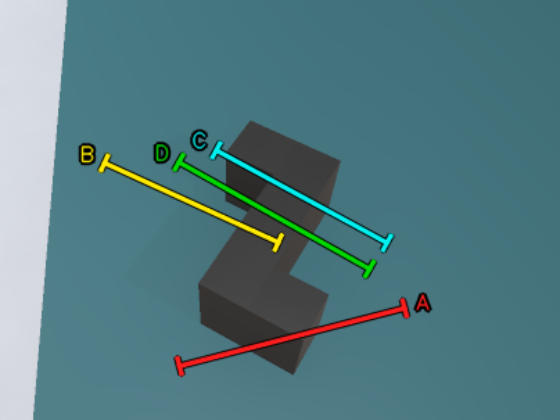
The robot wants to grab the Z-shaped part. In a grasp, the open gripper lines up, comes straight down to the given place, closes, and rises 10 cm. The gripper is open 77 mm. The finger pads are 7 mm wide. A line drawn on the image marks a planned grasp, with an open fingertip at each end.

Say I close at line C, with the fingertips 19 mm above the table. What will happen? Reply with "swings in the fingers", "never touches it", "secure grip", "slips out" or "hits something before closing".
secure grip
